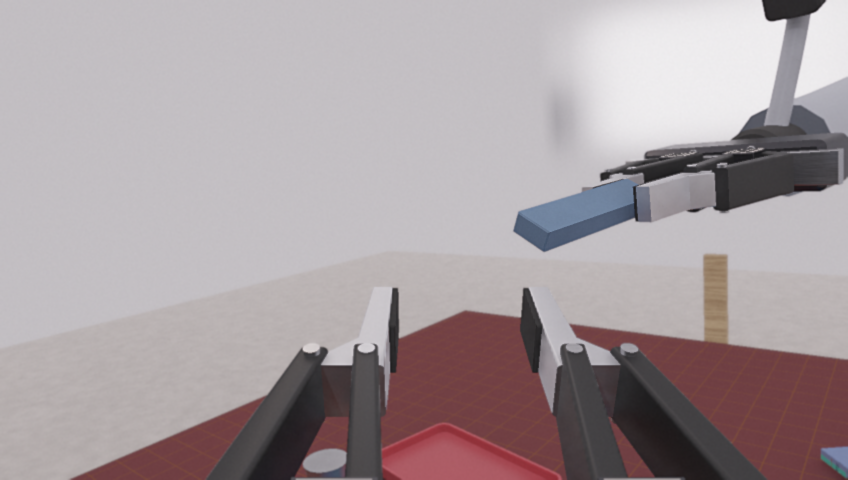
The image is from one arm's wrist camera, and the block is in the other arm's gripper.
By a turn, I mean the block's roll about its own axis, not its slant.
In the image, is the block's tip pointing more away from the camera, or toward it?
toward
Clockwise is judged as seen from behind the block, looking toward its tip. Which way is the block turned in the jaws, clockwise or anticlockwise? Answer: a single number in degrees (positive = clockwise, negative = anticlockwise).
-27
